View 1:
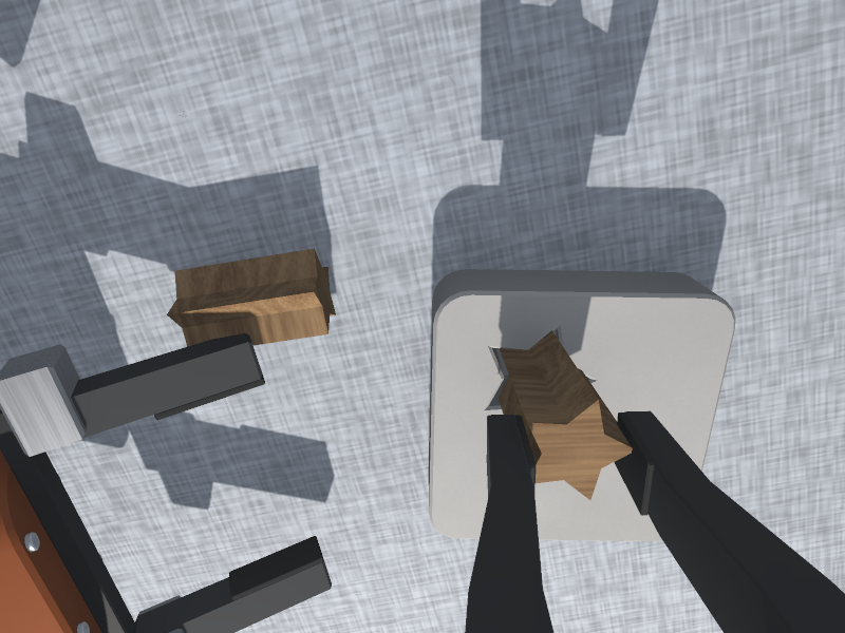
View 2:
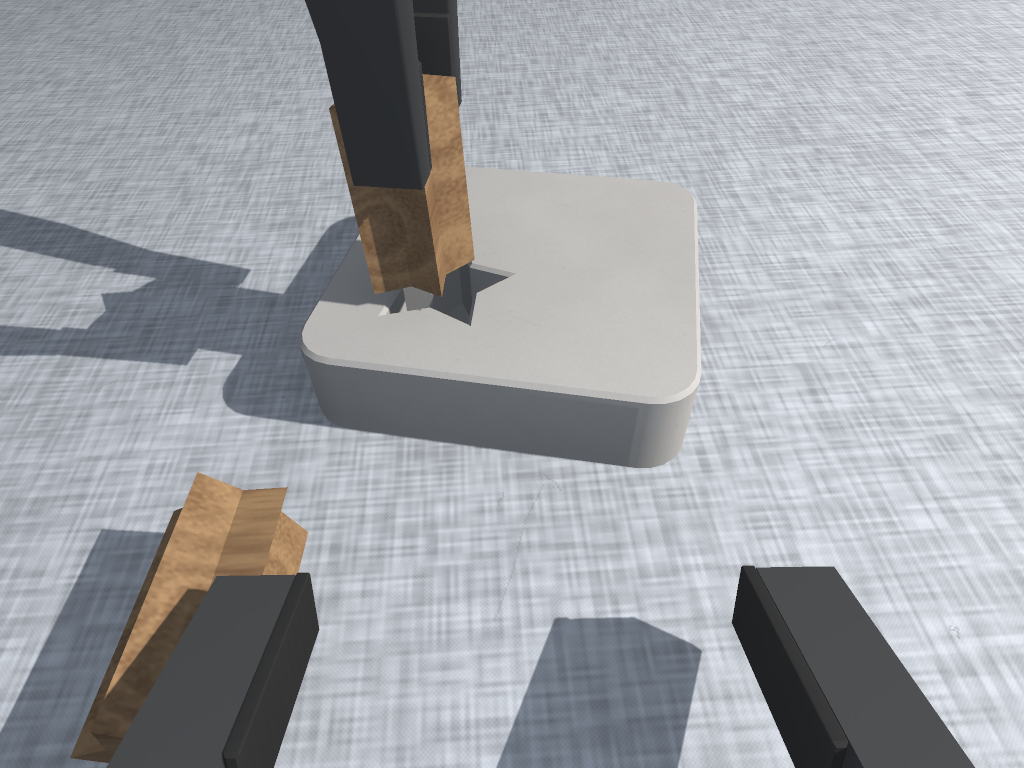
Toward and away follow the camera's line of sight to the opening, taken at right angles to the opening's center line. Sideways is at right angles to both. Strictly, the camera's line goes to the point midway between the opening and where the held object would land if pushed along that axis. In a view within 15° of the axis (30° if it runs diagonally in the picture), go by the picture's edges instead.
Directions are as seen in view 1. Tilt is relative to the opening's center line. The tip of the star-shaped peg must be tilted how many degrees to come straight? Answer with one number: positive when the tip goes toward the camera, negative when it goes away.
+2°
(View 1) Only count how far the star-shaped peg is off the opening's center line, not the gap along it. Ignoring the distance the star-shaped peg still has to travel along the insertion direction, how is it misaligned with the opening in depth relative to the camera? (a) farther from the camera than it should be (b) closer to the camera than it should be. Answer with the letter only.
b
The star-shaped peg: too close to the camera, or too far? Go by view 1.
Too close
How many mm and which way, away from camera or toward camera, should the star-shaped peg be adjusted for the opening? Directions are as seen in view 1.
5 mm away from the camera.
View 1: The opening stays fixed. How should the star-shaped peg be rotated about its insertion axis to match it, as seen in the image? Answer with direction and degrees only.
clockwise 3 degrees
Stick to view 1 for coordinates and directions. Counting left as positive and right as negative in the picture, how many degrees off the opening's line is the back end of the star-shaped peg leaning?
-2°
